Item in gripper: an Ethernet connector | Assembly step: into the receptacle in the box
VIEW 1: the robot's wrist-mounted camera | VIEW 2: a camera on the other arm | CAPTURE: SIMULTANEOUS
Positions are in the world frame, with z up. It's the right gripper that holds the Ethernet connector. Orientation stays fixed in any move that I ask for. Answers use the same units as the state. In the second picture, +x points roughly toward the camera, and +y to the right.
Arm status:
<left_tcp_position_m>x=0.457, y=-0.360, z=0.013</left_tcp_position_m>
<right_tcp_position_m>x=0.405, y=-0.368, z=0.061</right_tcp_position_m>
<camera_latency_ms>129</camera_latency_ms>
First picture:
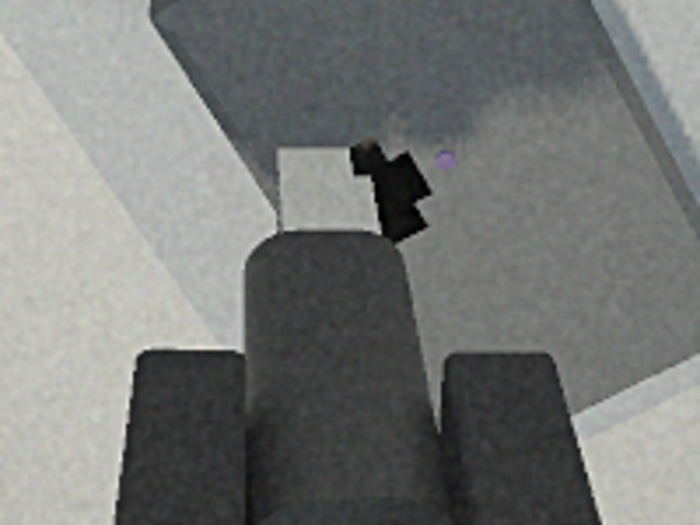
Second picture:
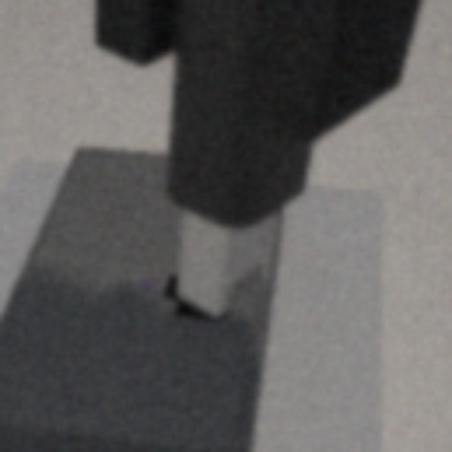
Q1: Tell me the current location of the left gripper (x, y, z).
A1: x=0.457, y=-0.360, z=0.013
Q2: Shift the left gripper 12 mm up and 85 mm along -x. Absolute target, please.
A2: x=0.372, y=-0.360, z=0.025
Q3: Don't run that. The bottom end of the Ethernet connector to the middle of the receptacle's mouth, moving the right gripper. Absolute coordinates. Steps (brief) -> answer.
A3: Now at x=0.405, y=-0.368, z=0.061
Move by x=-0.007, y=-0.003, z=-0.007
x: 0.405 - 0.007 = 0.398
y: -0.368 - 0.003 = -0.371
z: 0.061 - 0.007 = 0.054
Final answer: x=0.398, y=-0.371, z=0.054
